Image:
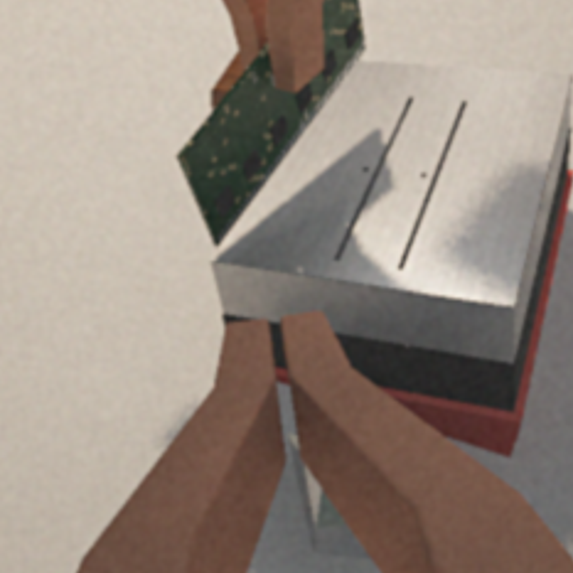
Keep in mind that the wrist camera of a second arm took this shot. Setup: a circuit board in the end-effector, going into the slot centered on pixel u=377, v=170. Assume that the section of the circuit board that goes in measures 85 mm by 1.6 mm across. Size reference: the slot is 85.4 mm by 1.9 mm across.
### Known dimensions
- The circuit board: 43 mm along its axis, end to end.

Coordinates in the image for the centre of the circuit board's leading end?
[294, 142]
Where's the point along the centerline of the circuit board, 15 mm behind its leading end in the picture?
[286, 110]
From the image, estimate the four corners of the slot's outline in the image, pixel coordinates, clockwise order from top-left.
[407, 99], [413, 100], [341, 257], [334, 256]
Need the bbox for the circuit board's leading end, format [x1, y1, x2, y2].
[217, 52, 363, 242]
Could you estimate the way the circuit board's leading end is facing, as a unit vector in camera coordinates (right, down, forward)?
[0.17, 0.57, 0.81]
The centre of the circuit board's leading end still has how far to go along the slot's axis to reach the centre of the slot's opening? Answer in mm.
13.5 mm
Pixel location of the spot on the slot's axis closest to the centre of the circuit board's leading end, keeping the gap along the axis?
[374, 135]
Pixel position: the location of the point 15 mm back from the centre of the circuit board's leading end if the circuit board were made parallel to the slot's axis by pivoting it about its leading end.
[288, 100]
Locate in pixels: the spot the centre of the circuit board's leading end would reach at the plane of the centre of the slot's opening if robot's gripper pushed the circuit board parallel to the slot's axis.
[300, 177]
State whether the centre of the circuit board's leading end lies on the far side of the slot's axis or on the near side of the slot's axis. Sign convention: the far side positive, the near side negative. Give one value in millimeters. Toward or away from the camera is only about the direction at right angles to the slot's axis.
1.8
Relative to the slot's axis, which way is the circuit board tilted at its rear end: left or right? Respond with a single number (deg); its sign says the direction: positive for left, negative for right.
3
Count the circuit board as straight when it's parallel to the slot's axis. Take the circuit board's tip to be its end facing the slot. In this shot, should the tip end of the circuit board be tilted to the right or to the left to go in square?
It should be tilted to the left.
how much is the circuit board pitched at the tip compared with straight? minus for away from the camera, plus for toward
-16°
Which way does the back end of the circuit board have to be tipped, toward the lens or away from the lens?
Away from the lens
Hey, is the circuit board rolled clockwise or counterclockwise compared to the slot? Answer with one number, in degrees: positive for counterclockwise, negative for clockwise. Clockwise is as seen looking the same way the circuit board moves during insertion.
-15
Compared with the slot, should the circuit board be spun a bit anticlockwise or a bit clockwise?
anticlockwise
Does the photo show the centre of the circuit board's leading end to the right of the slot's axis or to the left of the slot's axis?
left
